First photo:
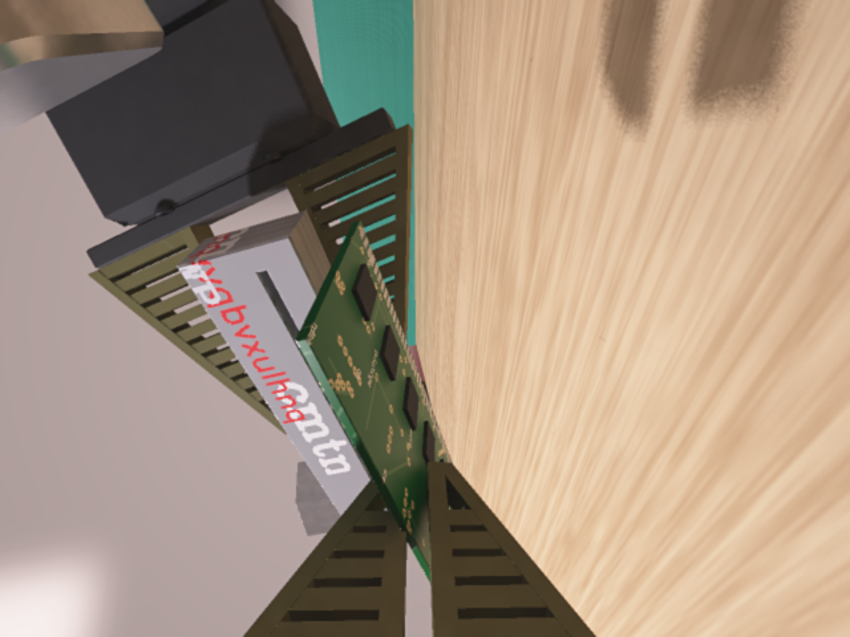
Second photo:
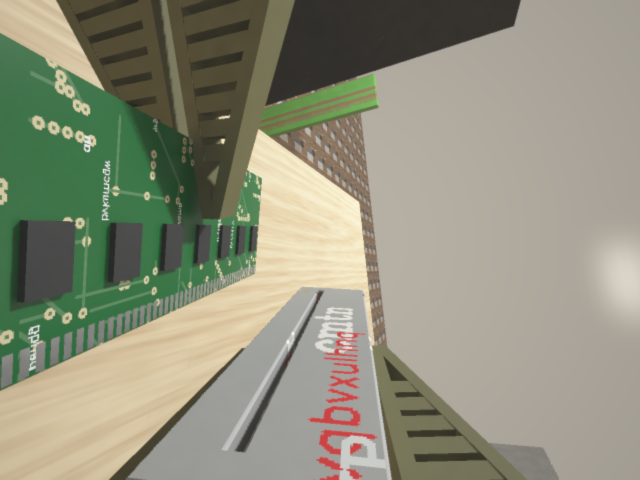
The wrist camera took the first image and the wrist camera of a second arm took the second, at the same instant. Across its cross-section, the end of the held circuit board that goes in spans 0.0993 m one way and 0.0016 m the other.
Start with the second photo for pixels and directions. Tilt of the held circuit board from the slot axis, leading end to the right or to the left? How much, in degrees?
3 degrees left

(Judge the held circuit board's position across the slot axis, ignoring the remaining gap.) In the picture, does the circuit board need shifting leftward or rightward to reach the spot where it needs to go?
It needs shifting rightward.

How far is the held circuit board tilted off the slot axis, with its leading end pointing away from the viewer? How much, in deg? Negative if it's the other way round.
1

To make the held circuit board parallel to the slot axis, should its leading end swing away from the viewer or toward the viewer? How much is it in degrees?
1 degree toward

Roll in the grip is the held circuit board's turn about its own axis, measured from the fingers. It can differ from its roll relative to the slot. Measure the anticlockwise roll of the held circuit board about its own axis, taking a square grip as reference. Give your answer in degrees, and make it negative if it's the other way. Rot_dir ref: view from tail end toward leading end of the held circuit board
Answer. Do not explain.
16
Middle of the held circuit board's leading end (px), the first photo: (425, 399)
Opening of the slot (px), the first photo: (343, 421)
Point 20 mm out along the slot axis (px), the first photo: (330, 481)
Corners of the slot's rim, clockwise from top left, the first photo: (262, 281), (270, 279), (396, 514), (391, 515)
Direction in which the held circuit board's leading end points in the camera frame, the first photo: [0.04, -0.56, 0.83]
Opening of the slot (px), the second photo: (301, 325)
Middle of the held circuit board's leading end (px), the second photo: (193, 300)
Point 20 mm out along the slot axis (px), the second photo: (304, 251)
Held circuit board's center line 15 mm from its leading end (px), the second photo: (197, 242)
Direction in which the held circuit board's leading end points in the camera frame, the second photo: [-0.08, 1.00, 0.04]
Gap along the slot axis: 6.8 mm
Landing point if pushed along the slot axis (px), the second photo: (192, 327)
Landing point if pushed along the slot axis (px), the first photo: (425, 382)

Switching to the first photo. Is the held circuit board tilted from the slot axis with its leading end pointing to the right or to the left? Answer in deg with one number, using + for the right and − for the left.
3

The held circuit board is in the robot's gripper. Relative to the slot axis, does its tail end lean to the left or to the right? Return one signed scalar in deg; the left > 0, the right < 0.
3

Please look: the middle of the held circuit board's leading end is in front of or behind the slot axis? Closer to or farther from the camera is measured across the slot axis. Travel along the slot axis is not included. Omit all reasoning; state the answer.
In front

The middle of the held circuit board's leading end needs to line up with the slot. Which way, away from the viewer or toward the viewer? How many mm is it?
17.9 mm away
